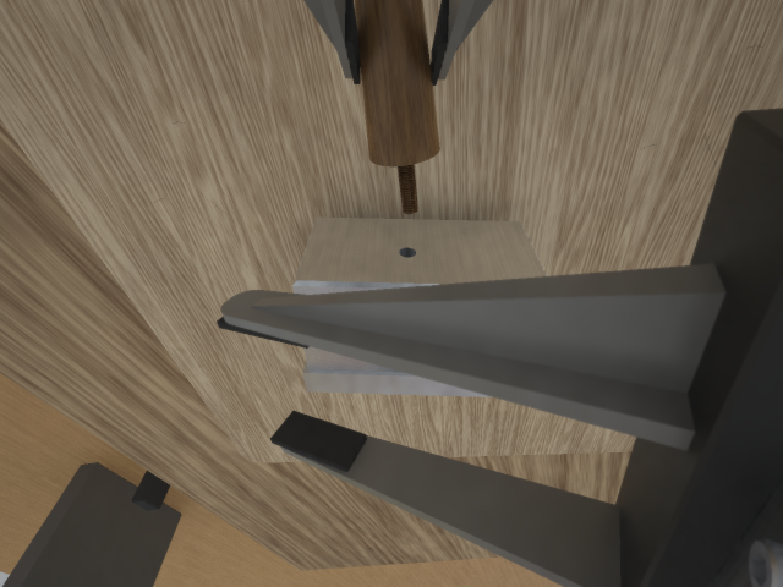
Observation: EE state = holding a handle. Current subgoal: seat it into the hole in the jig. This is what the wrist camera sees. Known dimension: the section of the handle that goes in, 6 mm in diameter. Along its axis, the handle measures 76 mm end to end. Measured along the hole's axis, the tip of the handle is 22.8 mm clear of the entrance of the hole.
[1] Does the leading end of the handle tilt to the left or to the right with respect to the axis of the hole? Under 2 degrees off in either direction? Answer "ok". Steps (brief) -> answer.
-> Leading end at (410, 210)
50 mm back along its center line: (393, 53)
If it were straight, that would be at (420, 51)
The difference has a component of 26.3 px to the left
At about 3.52 px/mm, that's 26.3 / 3.52 = 7.5 mm
Its tail end leans asin(7.5 / 50) = 9° that way, so its leading end points to the right
So: Right
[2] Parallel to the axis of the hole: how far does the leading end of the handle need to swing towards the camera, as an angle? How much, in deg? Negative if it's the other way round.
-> 1
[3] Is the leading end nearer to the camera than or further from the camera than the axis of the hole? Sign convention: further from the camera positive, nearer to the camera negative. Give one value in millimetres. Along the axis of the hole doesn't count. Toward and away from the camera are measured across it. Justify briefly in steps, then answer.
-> Leading end at (410, 210), hole at (407, 252)
Gap along the axis ≈ 22.8 mm
Pushed straight in, it lands at (407, 261)
Its miss has a component of 9.1 px nearer to the camera
Scale that way ≈ 1.37 px/mm
Offset = 9.1 / 1.37 = 6.6 mm
So: -6.6
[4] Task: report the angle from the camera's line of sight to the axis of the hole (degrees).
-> 56 degrees
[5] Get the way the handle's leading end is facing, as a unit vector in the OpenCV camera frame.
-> [0.14, 0.76, 0.64]
